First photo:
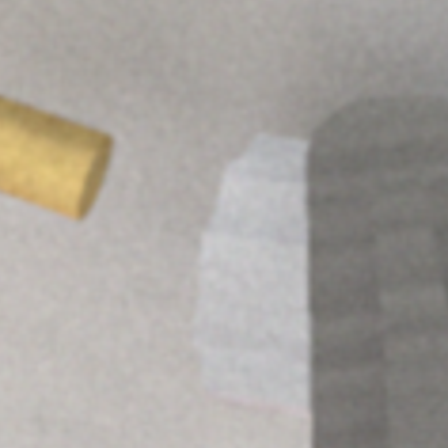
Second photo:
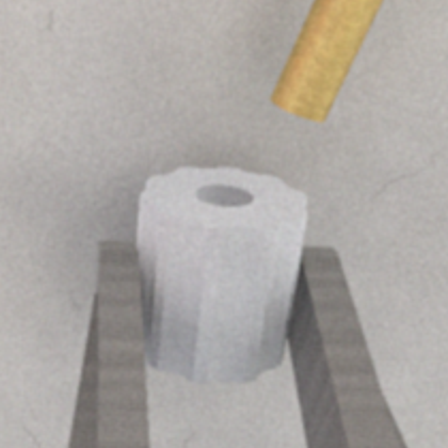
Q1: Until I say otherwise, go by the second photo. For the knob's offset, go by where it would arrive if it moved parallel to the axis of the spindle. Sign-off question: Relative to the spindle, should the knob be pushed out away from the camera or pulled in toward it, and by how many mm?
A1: Out away from the camera, 2 mm
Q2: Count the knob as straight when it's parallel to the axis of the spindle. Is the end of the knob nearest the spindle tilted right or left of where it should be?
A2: left
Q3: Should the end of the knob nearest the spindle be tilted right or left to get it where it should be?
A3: right
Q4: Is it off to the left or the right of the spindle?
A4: left
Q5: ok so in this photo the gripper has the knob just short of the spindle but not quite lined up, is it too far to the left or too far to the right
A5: too far to the left
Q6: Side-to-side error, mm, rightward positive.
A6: -4 mm
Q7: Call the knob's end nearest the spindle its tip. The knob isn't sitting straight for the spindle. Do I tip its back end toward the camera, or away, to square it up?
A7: Toward
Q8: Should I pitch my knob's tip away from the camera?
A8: Yes.
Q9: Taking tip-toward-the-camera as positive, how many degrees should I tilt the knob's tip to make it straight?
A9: -5.9 degrees
